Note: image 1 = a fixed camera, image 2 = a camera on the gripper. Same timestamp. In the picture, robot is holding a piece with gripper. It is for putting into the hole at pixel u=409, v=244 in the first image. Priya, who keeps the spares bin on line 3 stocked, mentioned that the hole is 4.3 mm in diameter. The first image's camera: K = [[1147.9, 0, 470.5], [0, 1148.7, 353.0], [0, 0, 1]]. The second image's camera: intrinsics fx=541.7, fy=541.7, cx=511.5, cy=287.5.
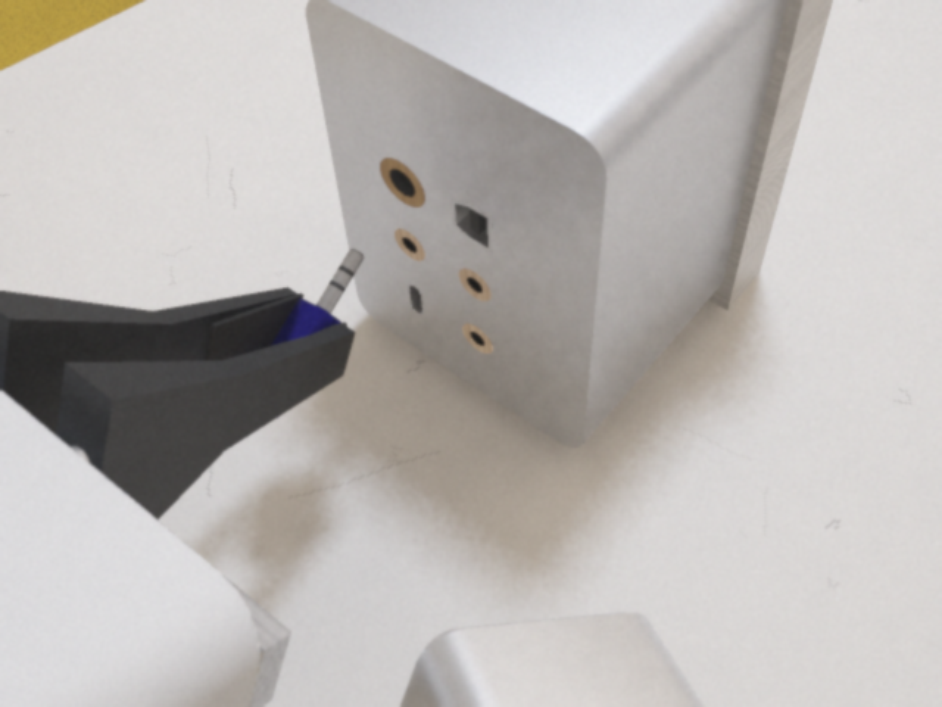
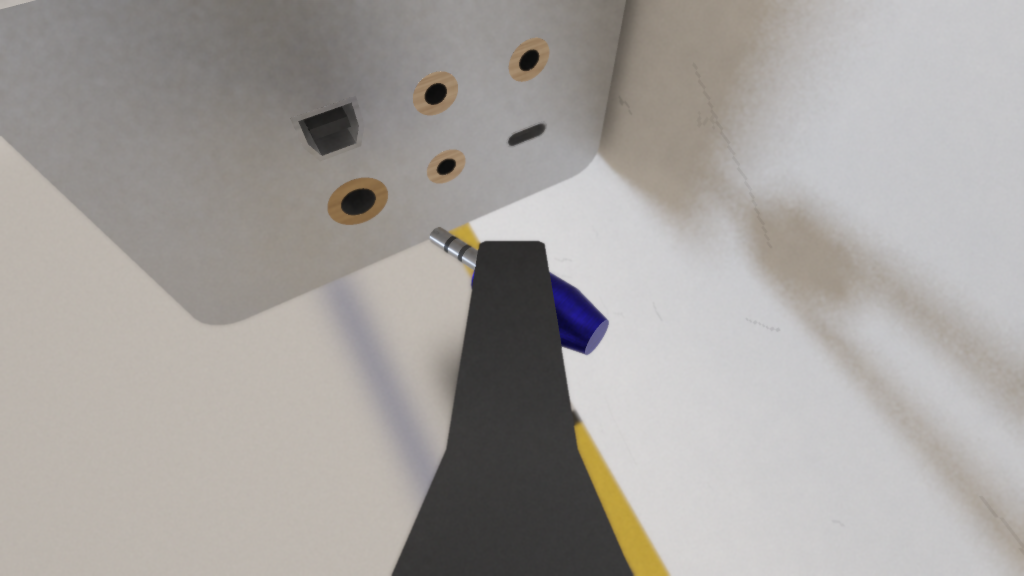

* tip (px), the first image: (358, 251)
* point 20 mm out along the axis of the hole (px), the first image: (345, 304)
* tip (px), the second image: (434, 234)
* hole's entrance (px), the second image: (446, 166)
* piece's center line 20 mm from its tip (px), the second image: (516, 286)
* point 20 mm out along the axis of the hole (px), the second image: (493, 236)
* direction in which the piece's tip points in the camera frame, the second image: [-0.76, -0.49, 0.42]
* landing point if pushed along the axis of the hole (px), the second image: (406, 188)
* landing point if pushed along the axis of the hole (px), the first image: (401, 213)
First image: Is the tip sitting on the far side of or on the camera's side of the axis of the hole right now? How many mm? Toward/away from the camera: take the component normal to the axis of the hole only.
6.7 mm to the camera's side
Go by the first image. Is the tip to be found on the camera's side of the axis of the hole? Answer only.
yes
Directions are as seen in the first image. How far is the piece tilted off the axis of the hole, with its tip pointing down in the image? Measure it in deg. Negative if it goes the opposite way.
-16.2
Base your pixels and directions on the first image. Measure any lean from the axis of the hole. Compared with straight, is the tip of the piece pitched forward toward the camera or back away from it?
The tip is pitched forward toward the camera.
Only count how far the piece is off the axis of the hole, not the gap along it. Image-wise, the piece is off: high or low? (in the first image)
High
